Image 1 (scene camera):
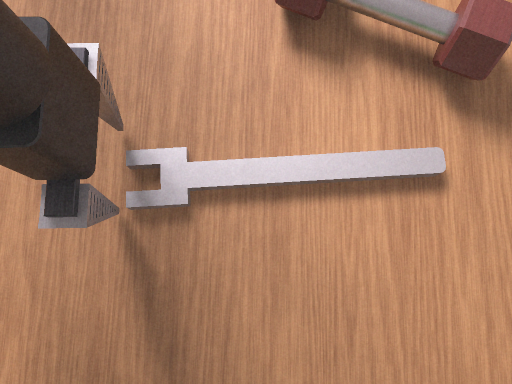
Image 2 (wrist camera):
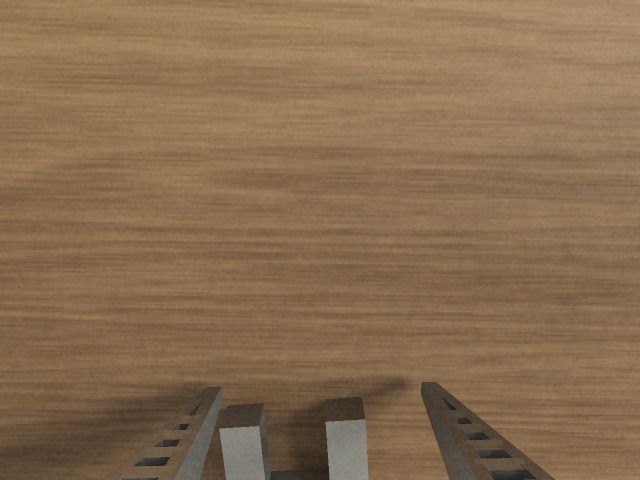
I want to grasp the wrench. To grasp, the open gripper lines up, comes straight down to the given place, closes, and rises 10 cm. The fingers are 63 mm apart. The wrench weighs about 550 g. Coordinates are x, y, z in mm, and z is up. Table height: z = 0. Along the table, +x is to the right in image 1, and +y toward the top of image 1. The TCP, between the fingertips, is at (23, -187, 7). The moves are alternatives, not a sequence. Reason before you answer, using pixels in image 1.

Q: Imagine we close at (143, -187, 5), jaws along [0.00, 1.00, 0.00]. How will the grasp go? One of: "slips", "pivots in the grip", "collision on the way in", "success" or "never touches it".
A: Open fingertips: (271, 208) and (270, 130)
Their height above the table: 5 mm
Way in: clear.
The fingers overlap it by 7 mm from their tips.
Width at the pads: 20 mm
Once gripped, the pads press on it head-on.
Weight: about 550 g
Center of mass: (270, 171), 1 mm horizontally from the middle of where it's gripped
The pads can hold that.
Answer: success

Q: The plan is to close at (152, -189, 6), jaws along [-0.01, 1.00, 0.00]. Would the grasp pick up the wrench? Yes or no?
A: Open fingertips: (281, 132) and (283, 210)
Their height above the table: 6 mm
Way in: clear.
The fingers overlap it by 6 mm from their tips.
Width at the pads: 20 mm
Once gripped, the pads press on it head-on.
Weight: about 550 g
Center of mass: (270, 171), 9 mm horizontally from the middle of where it's gripped
The pads can hold that.
Answer: Yes
